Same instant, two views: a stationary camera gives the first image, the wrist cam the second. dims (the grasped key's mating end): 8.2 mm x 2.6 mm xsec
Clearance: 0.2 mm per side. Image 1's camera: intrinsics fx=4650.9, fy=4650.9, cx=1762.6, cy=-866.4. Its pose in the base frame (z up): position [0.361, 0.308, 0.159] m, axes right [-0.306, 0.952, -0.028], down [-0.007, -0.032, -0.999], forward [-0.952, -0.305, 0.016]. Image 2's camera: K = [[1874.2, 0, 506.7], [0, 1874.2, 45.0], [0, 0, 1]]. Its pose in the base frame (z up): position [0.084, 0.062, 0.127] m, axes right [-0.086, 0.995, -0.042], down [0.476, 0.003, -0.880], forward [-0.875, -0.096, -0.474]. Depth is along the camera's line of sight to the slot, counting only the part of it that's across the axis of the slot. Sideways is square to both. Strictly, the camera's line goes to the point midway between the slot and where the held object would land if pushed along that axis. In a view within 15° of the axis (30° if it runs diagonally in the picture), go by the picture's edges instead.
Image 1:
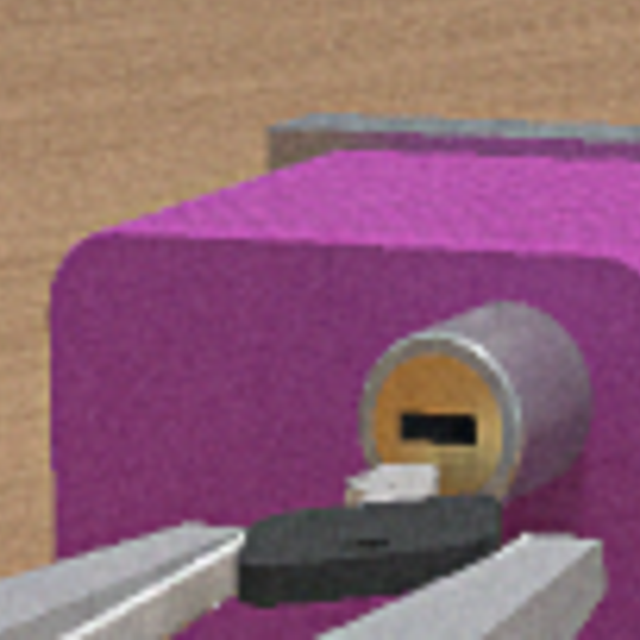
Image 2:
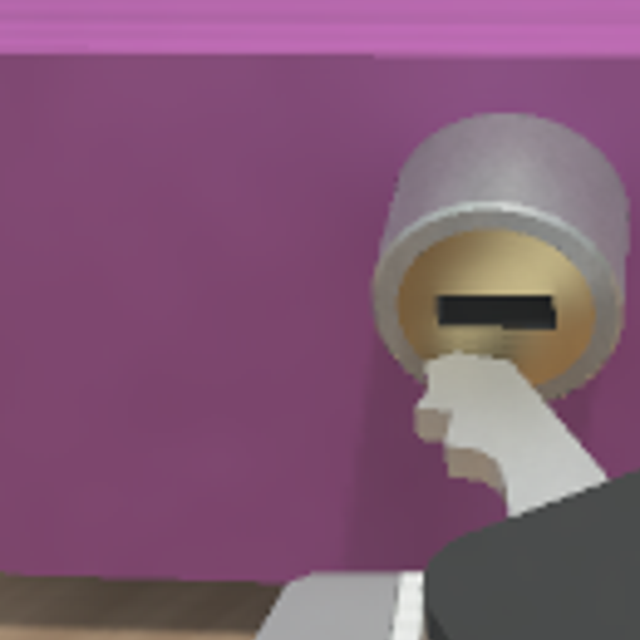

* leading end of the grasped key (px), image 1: [395, 478]
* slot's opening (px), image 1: [437, 428]
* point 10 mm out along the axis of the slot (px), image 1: [375, 456]
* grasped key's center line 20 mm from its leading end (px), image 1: [379, 524]
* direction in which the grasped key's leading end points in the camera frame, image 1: [-0.21, 0.07, 0.97]
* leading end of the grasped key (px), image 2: [442, 372]
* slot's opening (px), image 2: [495, 311]
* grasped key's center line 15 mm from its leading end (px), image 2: [533, 489]
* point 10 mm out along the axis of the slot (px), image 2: [482, 401]
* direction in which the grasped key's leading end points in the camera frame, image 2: [-0.43, -0.37, 0.83]
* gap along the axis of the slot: 1 mm
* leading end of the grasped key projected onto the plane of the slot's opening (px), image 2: [444, 361]
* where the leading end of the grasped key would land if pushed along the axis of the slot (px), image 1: [402, 474]
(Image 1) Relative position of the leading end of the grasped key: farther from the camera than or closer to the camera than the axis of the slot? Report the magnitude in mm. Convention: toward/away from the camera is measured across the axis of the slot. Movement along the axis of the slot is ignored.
5 mm farther
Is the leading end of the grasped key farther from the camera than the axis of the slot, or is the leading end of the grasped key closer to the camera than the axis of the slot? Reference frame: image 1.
farther
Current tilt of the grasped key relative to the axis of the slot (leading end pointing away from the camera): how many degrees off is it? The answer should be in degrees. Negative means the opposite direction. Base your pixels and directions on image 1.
+29
